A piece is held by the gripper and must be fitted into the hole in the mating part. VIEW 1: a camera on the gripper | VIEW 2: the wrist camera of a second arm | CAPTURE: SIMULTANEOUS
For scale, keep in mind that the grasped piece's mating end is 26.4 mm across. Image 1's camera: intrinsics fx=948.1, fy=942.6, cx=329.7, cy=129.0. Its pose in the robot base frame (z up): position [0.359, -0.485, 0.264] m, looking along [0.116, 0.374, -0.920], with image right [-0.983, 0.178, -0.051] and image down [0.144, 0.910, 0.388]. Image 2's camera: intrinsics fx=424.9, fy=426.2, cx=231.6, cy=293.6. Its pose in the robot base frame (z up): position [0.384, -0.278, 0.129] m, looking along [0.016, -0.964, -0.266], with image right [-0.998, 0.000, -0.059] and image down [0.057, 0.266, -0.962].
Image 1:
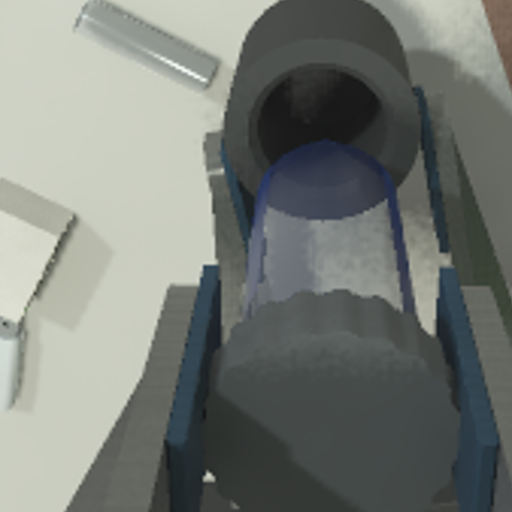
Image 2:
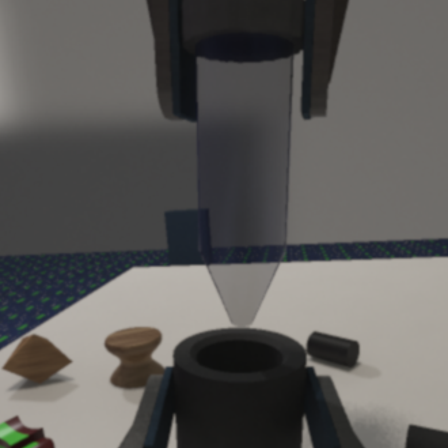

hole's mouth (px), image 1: (322, 133)
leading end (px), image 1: (326, 154)
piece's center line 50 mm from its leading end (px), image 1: (328, 282)
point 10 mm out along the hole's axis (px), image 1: (322, 151)
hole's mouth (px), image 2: (239, 350)
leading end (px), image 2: (241, 323)
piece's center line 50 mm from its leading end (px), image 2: (243, 157)
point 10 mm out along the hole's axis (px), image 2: (239, 321)
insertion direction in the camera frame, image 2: [0.00, 0.96, 0.27]
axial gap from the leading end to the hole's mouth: 9.8 mm
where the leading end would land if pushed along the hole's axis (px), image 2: (241, 351)
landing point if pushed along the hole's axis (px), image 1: (325, 136)
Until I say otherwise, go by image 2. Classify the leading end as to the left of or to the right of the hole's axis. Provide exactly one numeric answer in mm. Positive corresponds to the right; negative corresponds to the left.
0.6
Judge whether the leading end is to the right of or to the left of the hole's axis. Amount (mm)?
right, 0.6 mm
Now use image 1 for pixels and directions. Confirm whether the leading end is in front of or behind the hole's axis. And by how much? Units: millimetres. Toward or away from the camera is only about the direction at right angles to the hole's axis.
behind, 0.8 mm
